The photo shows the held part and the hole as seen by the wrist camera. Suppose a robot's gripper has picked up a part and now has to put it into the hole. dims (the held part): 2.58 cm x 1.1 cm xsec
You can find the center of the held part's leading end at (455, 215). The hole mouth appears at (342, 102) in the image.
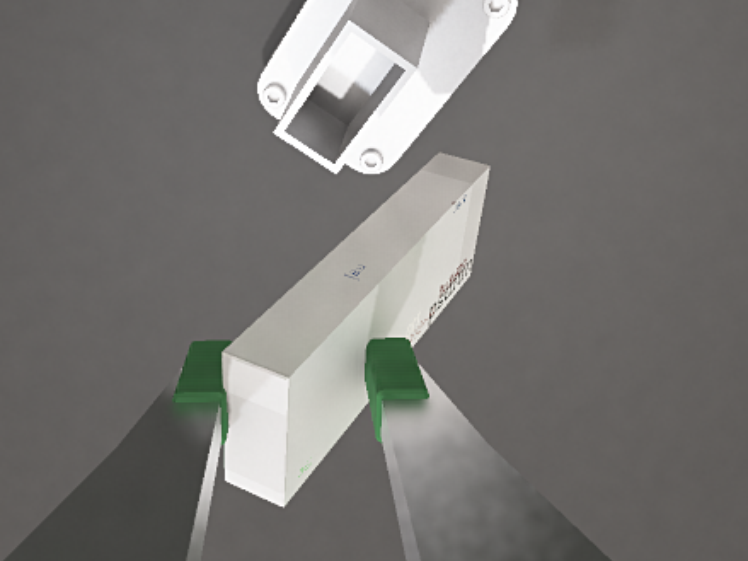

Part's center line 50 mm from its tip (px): (346, 333)
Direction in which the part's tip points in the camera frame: [0.50, -0.52, 0.69]
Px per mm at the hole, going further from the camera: 4.1
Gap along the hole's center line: 20.1 mm
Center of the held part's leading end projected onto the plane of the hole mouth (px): (463, 165)
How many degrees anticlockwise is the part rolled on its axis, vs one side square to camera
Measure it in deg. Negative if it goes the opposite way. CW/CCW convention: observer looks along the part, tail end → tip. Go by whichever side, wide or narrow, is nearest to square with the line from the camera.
+29.8
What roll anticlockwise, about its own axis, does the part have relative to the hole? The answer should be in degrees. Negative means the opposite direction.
+31.0
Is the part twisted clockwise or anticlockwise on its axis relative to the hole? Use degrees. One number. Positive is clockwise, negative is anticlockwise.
-31.0
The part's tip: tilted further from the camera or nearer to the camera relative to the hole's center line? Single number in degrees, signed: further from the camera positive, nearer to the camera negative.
+3.6
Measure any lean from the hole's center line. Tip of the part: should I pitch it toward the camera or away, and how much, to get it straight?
Toward, 3.6°
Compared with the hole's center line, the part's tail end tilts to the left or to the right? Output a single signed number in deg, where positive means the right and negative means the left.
-18.3
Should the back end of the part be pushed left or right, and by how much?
Right, 18.3°
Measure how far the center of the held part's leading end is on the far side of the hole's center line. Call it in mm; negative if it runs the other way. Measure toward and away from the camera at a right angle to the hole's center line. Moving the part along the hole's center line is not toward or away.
+8.0
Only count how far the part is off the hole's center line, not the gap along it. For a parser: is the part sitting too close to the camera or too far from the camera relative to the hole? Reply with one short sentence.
It is too far from the camera.
